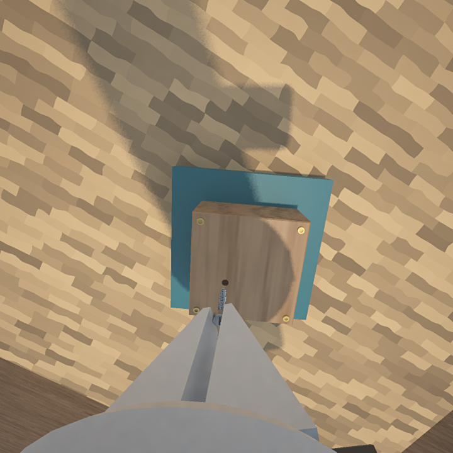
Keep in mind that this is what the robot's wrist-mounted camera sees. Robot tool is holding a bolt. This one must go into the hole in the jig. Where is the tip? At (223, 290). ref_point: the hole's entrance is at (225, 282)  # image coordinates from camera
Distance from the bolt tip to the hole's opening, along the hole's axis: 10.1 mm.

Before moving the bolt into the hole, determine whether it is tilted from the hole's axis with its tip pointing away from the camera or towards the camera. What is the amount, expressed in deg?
0 deg
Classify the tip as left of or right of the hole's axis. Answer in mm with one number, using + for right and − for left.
-0.3
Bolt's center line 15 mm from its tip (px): (221, 305)
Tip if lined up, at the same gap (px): (224, 290)
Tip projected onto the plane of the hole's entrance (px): (224, 282)
